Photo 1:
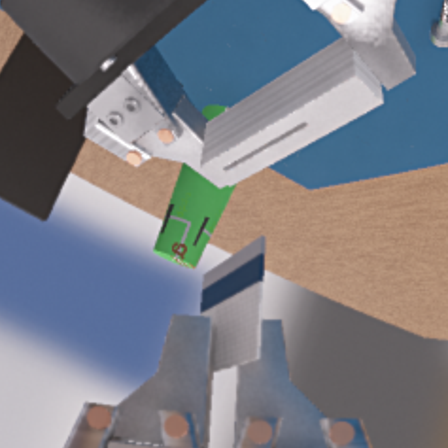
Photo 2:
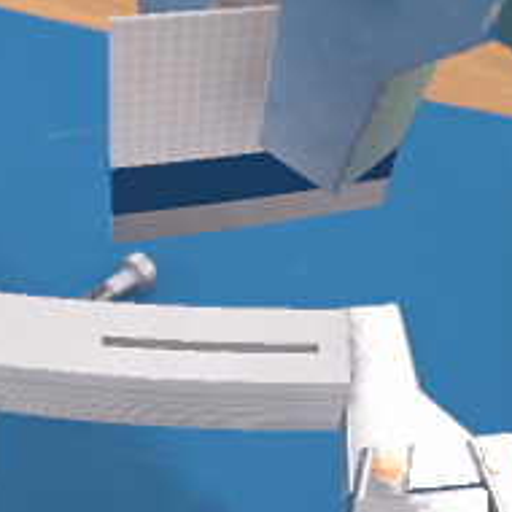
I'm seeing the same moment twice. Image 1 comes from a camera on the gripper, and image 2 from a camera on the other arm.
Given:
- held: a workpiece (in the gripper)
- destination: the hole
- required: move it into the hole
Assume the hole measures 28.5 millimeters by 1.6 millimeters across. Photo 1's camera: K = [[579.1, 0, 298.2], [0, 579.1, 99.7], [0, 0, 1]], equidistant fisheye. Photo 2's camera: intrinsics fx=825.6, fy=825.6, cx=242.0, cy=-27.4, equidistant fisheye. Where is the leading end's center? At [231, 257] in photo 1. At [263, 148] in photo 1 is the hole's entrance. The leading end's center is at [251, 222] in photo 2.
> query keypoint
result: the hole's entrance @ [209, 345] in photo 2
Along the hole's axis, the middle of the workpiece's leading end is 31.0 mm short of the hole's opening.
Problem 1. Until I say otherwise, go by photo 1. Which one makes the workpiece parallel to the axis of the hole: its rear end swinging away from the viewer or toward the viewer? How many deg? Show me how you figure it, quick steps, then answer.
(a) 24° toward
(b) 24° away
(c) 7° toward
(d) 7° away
Leading end at [231, 257]
20 mm back along its center line: [226, 343]
If it were straight, that would be at [225, 340]
The difference has a component of 4.1 px away from the viewer
At about 1.73 px/mm, that's 4.1 / 1.73 = 2.4 mm
Its rear end leans asin(2.4 / 20) = 7° that way, so its leading end points toward the viewer
=> c
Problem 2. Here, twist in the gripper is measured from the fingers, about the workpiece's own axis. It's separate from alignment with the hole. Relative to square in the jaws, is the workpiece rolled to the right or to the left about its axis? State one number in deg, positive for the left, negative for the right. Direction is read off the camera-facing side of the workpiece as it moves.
-32
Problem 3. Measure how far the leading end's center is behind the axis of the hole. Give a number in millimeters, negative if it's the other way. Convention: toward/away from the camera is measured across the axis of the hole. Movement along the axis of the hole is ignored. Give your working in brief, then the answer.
Photo 1: leading end at [231, 257], hole at [263, 148]
Photo 2: leading end at [251, 222], hole at [209, 345]
Let g be the gap along the axis, d the offset away from photo 1's camera, and s the offset to the right in photo 1
s ≈ -5.6 mm
In photo 1 it looks 24.6 mm out along the axis: 0.76 g + 0.65 d + 0.02 s = 24.6
In photo 2 it looks 4.8 mm across the axis (right is positive): 0.78 d - 0.62 s = 4.8
Solving: g = 31.1 mm, d = 1.7 mm
=> 1.7
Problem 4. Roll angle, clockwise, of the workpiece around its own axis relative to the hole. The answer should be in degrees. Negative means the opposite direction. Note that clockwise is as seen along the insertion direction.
-17
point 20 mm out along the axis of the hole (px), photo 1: [259, 214]
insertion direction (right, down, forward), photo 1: [0.00, -0.70, 0.71]
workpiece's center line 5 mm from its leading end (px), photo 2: [257, 187]
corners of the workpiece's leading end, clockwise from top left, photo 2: [113, 235], [376, 198], [379, 205], [114, 243]
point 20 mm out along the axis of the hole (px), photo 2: [204, 260]
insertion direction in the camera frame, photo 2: [-0.01, 0.82, 0.58]
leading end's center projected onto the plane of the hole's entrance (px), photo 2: [248, 365]
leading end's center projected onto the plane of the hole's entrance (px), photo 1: [241, 151]
